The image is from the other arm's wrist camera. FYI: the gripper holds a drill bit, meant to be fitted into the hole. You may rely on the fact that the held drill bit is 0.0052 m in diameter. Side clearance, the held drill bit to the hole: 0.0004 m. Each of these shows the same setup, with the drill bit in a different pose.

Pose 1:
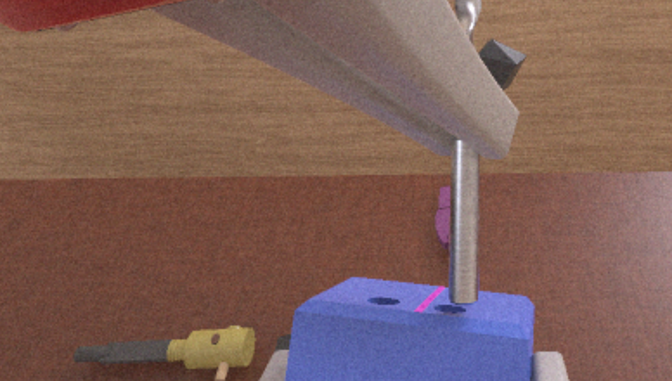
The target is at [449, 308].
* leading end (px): [463, 301]
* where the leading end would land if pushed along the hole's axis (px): [462, 315]

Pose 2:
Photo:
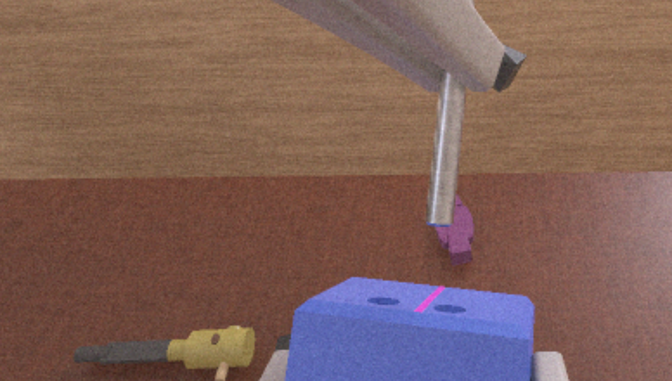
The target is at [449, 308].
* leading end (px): [438, 225]
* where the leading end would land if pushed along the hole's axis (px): [431, 311]

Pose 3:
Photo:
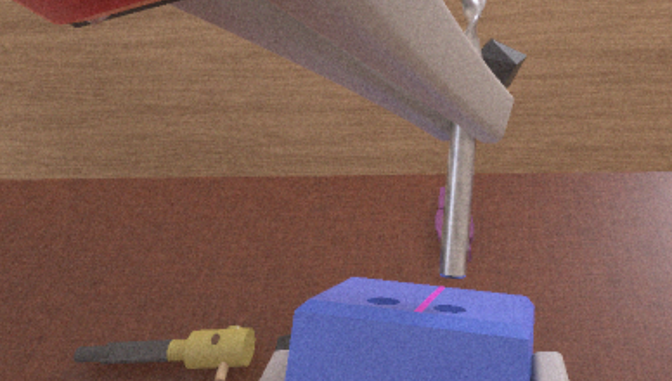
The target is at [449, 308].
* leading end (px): [452, 276]
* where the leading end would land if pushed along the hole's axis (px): [449, 308]

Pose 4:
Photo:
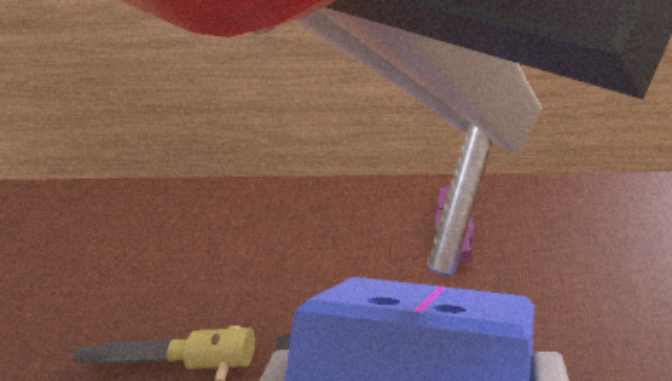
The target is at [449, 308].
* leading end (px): [440, 269]
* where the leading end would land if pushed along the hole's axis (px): [437, 310]

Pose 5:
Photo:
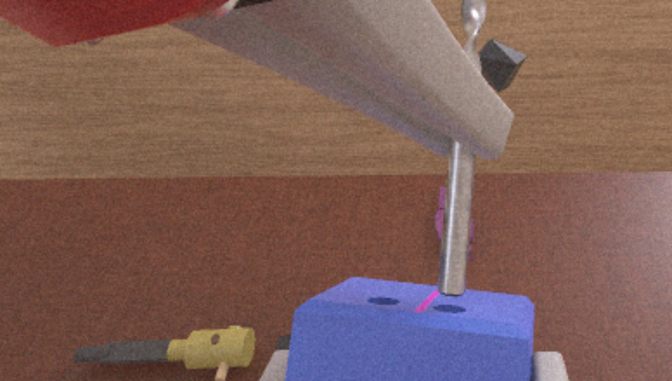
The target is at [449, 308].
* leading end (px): [451, 294]
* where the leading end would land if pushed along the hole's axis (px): [450, 308]

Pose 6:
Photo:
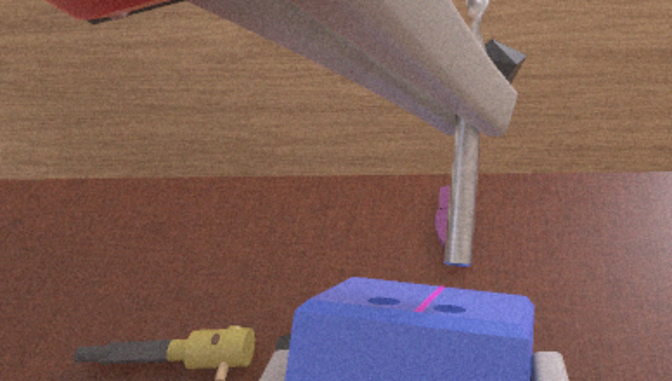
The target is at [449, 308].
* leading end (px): [457, 265]
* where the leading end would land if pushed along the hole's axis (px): [454, 307]
